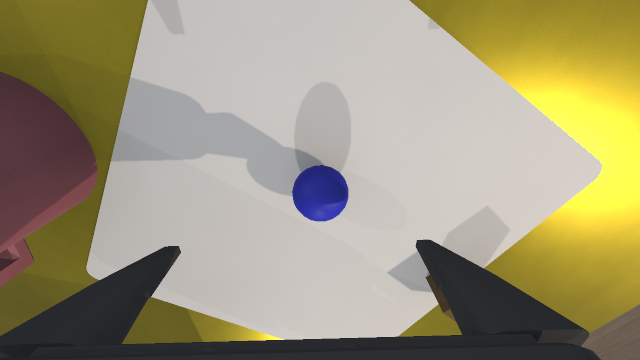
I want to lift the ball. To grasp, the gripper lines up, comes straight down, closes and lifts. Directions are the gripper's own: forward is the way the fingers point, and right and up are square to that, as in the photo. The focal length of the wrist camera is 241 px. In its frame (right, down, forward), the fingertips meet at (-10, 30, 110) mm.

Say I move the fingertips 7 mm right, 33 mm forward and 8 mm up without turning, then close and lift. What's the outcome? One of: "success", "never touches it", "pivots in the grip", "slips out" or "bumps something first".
success
